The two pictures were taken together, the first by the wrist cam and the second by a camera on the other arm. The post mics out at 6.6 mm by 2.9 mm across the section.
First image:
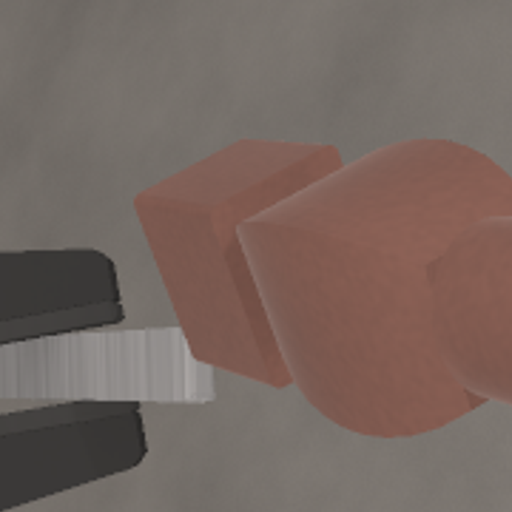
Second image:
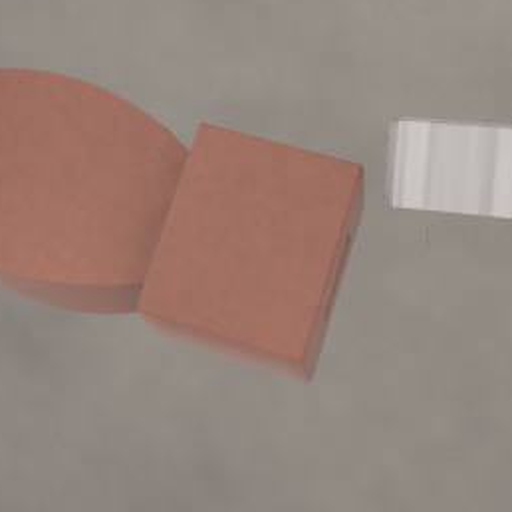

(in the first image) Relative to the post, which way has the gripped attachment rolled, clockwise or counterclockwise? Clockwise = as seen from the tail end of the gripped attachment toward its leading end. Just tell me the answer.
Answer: Counterclockwise
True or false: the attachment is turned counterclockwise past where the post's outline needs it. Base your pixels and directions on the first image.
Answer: True
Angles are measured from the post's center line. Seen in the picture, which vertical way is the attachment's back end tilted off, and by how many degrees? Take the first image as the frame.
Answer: Down, 10°
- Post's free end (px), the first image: [203, 364]
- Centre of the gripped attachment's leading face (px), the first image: [220, 250]
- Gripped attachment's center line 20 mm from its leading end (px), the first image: [356, 278]
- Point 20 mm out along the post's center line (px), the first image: [336, 361]
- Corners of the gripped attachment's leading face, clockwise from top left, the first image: [129, 197], [247, 134], [307, 300], [194, 364]
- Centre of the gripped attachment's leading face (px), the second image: [337, 278]
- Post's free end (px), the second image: [388, 160]
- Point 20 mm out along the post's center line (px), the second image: [138, 139]
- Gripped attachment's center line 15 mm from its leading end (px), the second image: [158, 225]
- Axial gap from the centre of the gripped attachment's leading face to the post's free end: 0.3 cm
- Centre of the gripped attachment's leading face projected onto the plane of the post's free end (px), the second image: [379, 283]
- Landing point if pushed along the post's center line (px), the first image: [201, 253]
